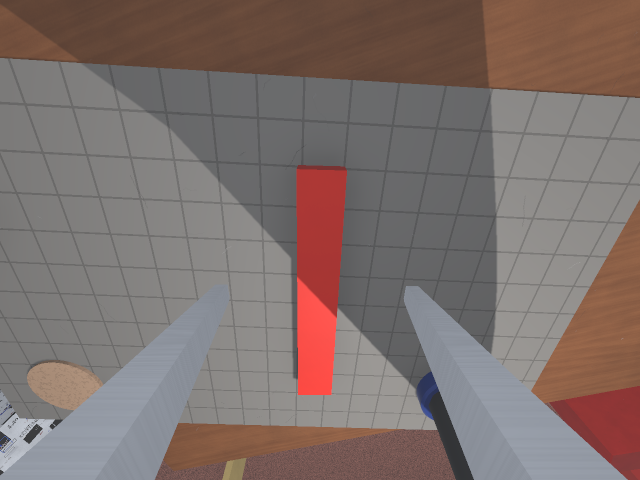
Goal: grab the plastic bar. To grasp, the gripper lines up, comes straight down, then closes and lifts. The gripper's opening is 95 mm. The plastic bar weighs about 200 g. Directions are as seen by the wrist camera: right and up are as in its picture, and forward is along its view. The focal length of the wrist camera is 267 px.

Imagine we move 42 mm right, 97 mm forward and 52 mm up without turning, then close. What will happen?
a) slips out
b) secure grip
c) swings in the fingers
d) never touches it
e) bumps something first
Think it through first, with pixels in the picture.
Open fingertips: (312, 213) and (417, 214)
Their height above the table: 8 mm
Way in: a finger hits the plastic bar at (312, 222).
Answer: e
